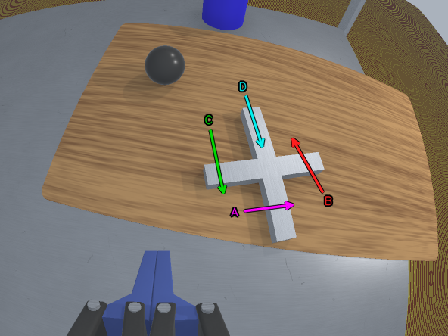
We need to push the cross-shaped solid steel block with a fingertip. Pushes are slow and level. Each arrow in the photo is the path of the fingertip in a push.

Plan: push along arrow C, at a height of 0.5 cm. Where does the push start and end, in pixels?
From [210, 130] to [223, 192]

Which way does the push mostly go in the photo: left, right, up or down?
down

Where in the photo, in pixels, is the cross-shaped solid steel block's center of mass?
[267, 169]

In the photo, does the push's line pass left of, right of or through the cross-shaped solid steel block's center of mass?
Left of it

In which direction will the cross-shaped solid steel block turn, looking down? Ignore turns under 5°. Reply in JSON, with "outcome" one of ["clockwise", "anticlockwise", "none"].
{"outcome": "anticlockwise"}
